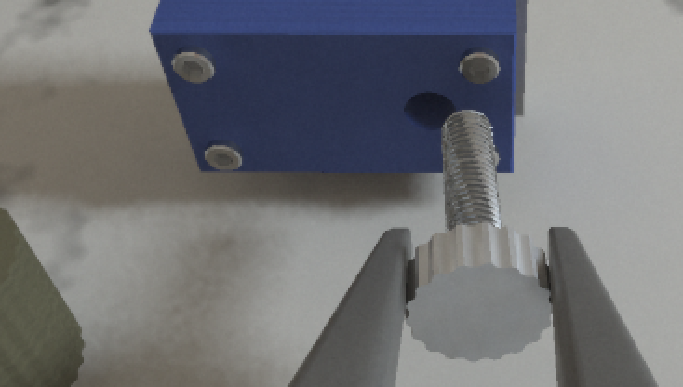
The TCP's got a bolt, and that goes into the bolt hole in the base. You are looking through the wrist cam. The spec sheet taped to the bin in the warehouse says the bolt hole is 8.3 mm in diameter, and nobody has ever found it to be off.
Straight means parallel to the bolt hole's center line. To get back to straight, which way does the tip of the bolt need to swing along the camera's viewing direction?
Toward the camera
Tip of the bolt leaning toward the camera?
No
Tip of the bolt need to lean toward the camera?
Yes
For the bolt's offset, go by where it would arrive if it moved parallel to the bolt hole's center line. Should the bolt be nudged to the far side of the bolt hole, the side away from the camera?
Yes
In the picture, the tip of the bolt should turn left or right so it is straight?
right
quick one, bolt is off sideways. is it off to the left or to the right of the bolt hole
to the right
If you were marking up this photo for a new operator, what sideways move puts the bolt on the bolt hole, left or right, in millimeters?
Left, 6 mm
